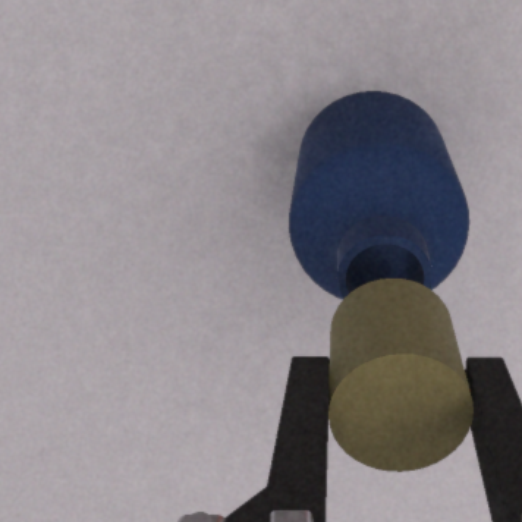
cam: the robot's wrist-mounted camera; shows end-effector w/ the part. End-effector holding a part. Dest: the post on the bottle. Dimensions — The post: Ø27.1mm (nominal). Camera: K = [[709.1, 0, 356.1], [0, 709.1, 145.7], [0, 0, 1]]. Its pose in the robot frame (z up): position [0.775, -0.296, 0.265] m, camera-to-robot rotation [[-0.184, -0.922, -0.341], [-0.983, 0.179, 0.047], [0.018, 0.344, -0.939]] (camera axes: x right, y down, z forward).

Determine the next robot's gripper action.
It's lined up and straight, so push it straight on.
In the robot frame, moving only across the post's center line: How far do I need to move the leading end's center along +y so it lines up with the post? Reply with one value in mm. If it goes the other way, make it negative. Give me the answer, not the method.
+0.2
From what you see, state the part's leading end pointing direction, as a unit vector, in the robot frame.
[0.00, 0.01, -1.00]
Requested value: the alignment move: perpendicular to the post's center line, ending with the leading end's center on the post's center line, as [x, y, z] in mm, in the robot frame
[0.1, 0.2, 0.0]
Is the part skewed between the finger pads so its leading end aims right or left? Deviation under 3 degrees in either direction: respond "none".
none
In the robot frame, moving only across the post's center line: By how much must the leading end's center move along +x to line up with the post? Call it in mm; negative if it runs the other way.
+0.1
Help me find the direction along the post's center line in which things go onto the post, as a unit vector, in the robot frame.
[0.00, 0.00, -1.00]
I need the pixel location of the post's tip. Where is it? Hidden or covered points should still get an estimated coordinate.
(384, 279)
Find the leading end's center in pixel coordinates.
(391, 331)
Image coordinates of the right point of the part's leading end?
(452, 324)
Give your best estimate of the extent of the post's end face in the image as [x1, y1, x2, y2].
[338, 238, 430, 318]
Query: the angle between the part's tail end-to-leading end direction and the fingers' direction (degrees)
1
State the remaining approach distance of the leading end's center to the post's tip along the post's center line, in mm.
24.8 mm
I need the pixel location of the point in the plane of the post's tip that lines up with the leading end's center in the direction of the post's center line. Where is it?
(385, 279)
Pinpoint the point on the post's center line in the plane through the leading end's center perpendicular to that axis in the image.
(390, 331)
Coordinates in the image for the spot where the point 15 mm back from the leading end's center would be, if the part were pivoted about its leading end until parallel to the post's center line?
(395, 370)
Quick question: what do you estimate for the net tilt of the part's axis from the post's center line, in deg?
0
